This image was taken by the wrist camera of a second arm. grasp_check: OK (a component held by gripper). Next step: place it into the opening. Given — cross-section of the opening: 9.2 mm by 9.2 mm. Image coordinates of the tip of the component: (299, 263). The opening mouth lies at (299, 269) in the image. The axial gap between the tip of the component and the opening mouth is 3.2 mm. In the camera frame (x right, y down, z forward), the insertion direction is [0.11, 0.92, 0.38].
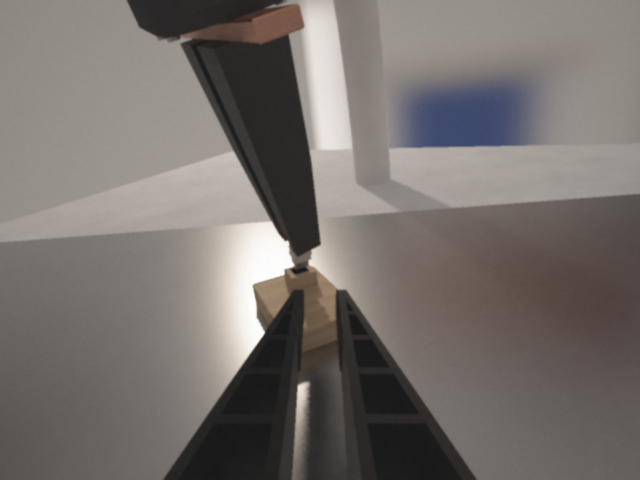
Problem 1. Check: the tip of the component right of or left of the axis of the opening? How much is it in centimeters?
Right, 0.08 cm
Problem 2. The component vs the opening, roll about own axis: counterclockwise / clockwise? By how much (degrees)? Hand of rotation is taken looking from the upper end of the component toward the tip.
Unclear from this view: probably between 24° clockwise and 9° counterclockwise. I'd look again from closer, or from another side.
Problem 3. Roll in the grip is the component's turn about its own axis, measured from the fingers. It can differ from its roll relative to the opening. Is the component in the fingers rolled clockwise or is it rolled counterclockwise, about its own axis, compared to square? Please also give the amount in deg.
Hard to tell from this view: somewhere between 23° clockwise and 10° counterclockwise. I'd look again from closer, or from another side.
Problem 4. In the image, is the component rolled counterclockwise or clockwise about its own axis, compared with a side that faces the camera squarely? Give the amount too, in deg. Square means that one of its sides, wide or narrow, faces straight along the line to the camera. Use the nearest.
Can't tell exactly from this view: somewhere between 12° counterclockwise and 46° counterclockwise. I'd look again from closer, or from another side.
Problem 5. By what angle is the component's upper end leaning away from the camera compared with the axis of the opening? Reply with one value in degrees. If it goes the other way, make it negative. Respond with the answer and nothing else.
-21
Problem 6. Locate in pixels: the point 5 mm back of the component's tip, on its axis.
(299, 257)
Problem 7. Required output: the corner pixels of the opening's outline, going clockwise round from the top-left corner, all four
(289, 268), (303, 264), (309, 270), (294, 275)
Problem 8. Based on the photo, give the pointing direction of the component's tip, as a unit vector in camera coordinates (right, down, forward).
[-0.04, 0.74, 0.67]
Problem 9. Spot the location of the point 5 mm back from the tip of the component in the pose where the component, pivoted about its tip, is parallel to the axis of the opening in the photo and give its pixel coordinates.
(298, 255)
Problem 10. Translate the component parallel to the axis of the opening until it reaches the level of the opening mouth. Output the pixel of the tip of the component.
(300, 268)
